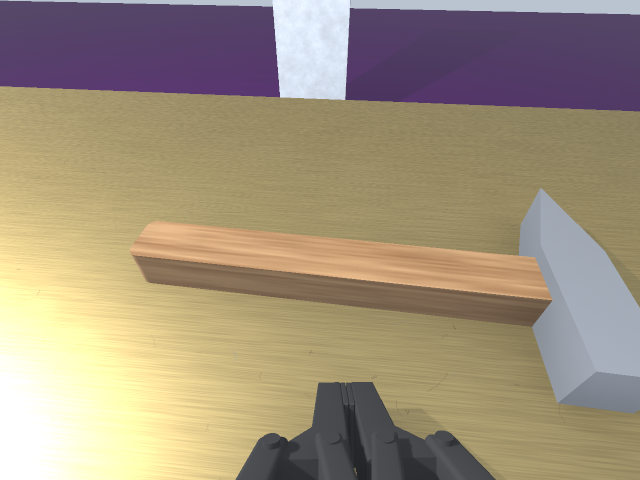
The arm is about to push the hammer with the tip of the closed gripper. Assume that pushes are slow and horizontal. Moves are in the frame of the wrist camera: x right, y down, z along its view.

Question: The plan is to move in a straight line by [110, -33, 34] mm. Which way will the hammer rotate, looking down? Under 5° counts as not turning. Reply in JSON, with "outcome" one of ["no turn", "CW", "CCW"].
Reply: {"outcome": "CCW"}

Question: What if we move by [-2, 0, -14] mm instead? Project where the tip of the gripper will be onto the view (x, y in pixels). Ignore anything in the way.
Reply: [343, 432]
